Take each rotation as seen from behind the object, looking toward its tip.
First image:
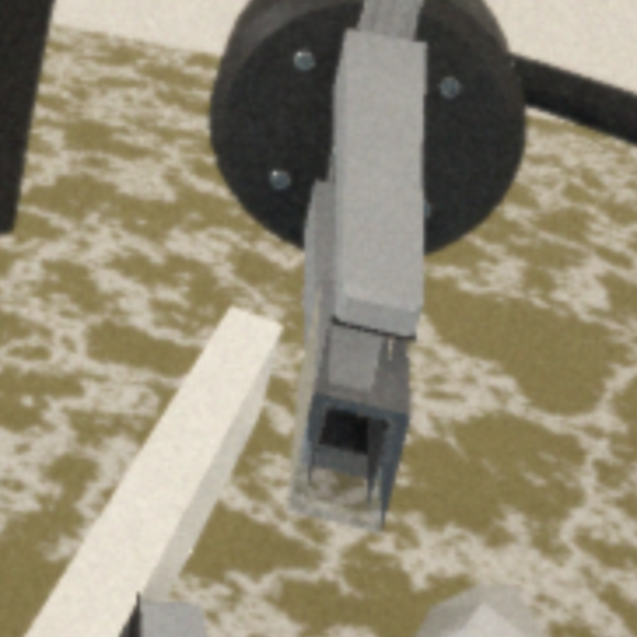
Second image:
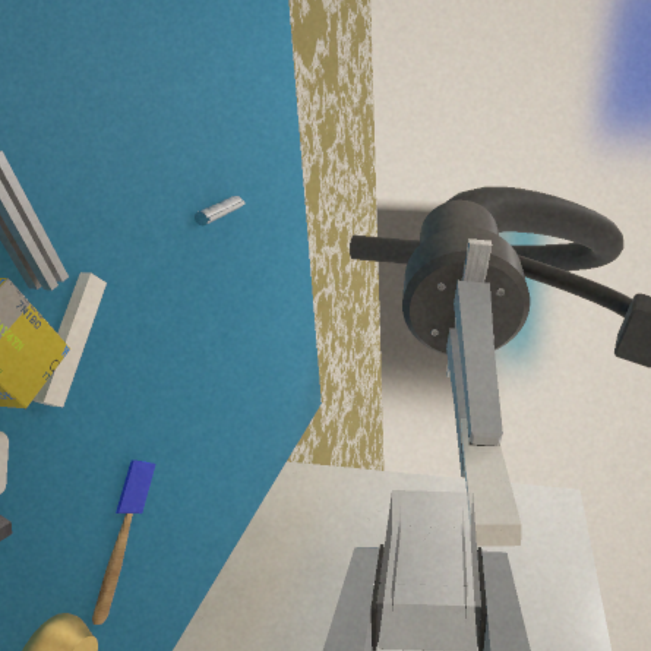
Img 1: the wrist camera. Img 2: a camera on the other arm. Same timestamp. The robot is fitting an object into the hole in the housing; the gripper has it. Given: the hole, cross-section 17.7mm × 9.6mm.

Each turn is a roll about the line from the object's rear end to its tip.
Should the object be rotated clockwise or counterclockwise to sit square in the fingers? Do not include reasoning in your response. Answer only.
Counterclockwise
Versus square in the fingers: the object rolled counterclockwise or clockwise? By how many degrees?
Clockwise, 8.6°
